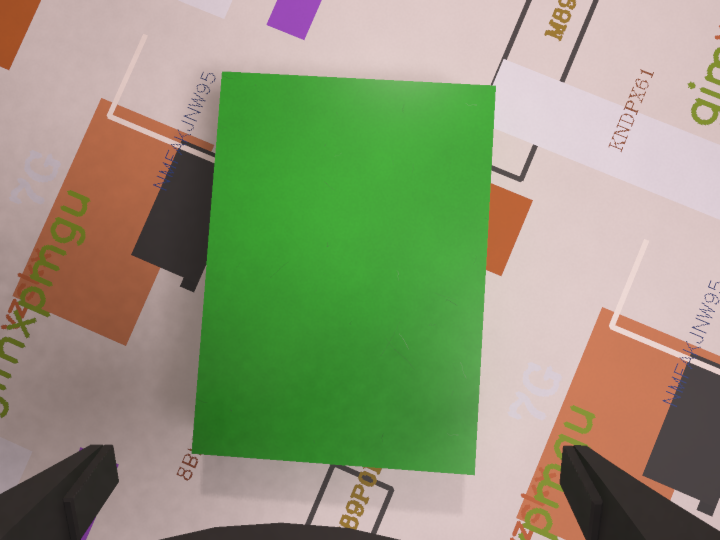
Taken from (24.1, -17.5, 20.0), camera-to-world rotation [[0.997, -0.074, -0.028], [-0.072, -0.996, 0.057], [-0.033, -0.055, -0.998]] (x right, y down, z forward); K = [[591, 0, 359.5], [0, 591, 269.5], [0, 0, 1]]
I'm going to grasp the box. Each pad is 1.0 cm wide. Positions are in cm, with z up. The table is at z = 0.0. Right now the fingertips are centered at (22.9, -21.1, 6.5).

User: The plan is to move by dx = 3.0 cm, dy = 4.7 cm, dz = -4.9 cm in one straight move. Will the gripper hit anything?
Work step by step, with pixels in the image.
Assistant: Path of the gripper's tip: (336, 463) to (432, 262)
Height above the table: 6.5 cm to 1.6 cm
After 5.9 cm, a finger hits the box at (243, 308).
Answer: Yes

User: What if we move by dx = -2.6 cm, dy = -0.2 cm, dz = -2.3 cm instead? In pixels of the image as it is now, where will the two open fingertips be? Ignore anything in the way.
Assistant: (57, 454) and (433, 455)

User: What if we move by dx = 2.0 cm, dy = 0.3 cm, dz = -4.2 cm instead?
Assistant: (245, 409) and (583, 409)
